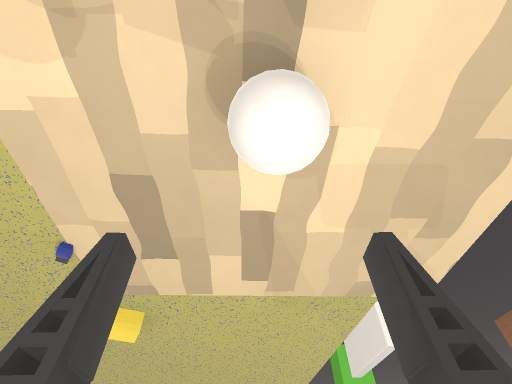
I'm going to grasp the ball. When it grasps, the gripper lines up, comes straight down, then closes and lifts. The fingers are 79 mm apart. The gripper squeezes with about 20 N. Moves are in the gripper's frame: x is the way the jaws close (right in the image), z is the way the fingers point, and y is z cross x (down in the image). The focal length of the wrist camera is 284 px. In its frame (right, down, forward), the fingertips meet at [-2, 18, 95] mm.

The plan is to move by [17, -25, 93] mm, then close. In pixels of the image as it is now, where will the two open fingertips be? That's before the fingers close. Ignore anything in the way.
[207, 71] and [358, 72]

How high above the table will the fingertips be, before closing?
37 mm

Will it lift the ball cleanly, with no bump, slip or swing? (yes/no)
no

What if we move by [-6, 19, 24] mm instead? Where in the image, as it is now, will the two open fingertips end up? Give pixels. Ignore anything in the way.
[146, 228] and [325, 228]

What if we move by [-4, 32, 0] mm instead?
[143, 293] and [336, 292]

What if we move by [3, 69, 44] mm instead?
[190, 256] and [319, 256]

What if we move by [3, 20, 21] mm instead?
[165, 234] and [346, 234]
